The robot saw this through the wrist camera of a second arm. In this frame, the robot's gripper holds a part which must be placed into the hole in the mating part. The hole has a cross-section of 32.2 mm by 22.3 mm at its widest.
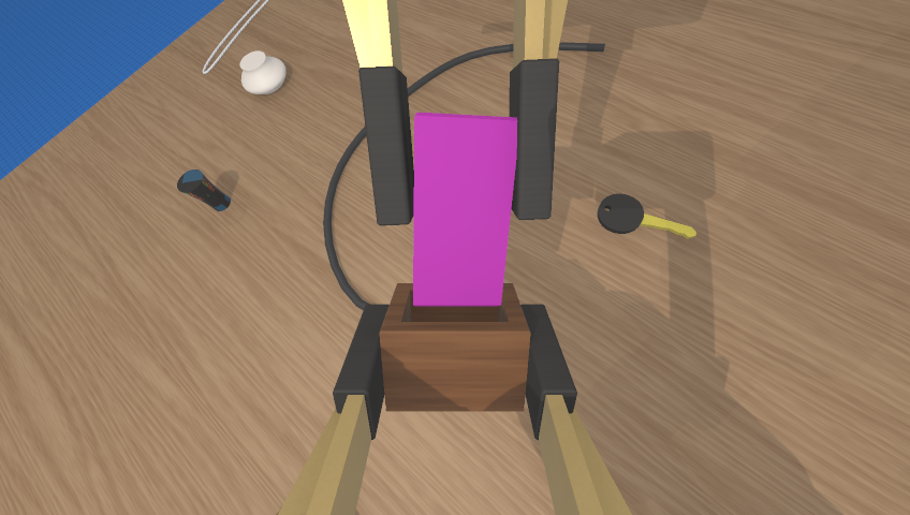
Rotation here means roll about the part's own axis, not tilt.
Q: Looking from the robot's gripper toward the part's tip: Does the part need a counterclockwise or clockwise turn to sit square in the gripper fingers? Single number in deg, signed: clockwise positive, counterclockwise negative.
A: 5.2
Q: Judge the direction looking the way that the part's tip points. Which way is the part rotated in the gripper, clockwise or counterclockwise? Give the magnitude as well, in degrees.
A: 5.2 degrees counterclockwise
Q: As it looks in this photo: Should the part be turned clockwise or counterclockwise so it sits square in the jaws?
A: clockwise
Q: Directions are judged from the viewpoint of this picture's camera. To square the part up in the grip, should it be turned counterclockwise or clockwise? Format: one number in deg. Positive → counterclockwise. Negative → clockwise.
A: -5.2
